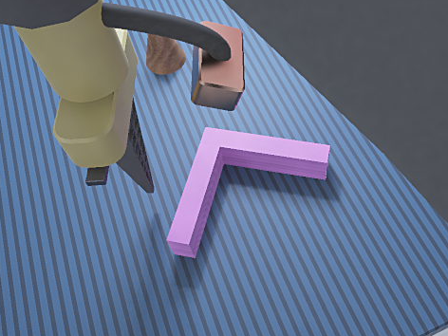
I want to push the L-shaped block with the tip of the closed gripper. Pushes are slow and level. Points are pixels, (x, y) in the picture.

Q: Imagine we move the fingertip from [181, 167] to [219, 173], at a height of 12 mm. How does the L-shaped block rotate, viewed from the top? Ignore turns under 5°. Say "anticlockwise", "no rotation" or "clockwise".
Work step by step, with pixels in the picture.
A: In the picture, it goes mostly right.
The center of mass is at [235, 173].
The push's line passes through the center of mass.
Pushing right, through the center of mass, slides it with almost no turn.
Answer: no rotation
